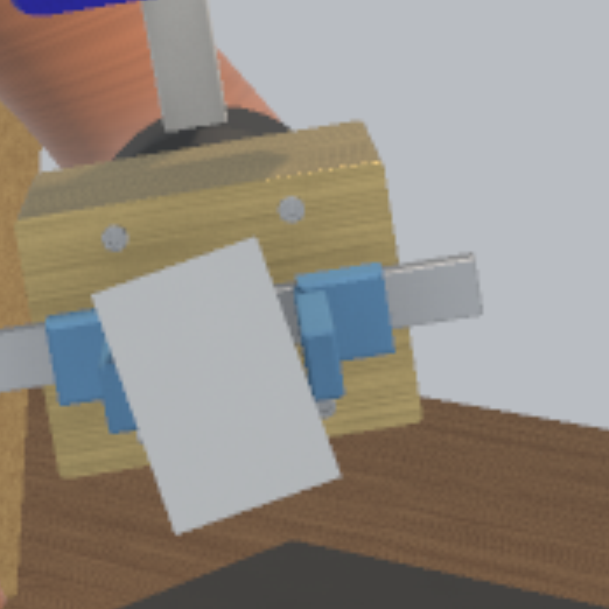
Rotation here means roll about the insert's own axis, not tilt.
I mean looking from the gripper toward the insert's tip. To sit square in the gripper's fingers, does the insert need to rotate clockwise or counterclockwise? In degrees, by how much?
Counterclockwise, 10°

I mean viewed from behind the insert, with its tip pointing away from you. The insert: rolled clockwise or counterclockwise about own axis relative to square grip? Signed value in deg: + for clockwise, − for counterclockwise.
+10

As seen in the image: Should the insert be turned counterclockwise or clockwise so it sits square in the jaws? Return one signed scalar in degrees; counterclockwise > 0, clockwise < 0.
-10
